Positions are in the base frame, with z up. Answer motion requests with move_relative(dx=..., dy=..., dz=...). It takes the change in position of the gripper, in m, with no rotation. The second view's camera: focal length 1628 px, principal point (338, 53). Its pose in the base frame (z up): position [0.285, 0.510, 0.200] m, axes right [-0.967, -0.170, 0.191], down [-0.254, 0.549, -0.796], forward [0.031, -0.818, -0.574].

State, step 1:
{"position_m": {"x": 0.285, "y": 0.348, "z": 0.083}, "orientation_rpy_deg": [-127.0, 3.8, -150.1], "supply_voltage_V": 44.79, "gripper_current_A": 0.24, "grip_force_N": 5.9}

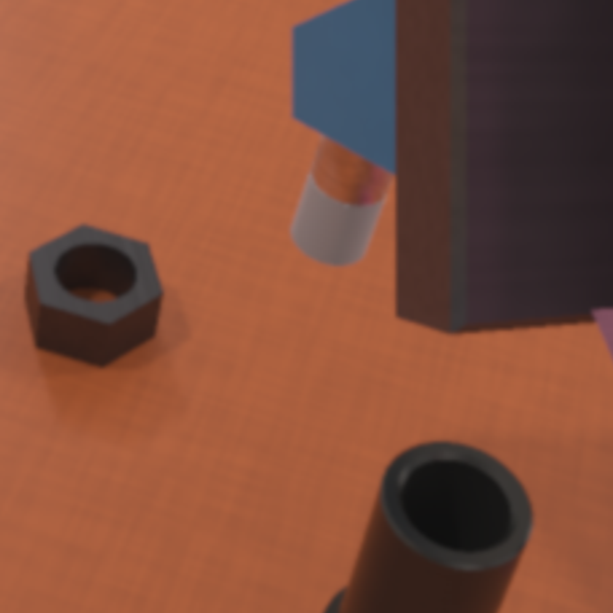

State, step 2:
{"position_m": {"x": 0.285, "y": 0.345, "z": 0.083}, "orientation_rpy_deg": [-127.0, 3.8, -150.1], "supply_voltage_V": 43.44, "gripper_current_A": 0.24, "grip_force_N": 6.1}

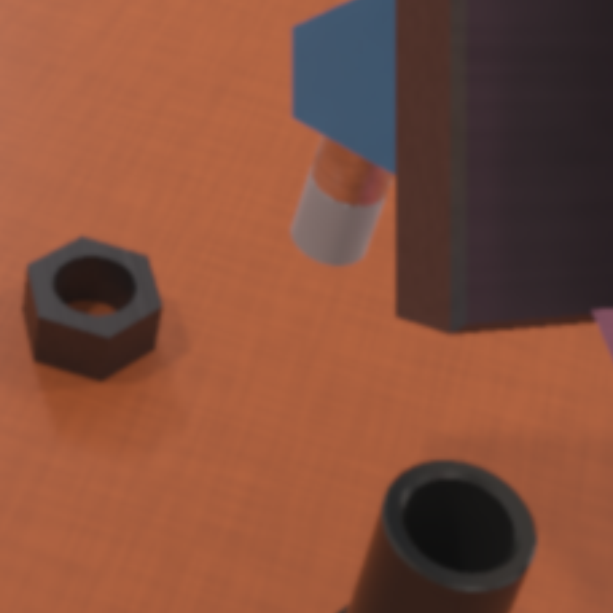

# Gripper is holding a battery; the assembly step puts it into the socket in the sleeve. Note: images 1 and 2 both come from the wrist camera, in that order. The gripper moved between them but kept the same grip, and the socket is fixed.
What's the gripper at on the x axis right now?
0.285 m

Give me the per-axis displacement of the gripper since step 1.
{"x": 0.000, "y": -0.003, "z": 0.000}
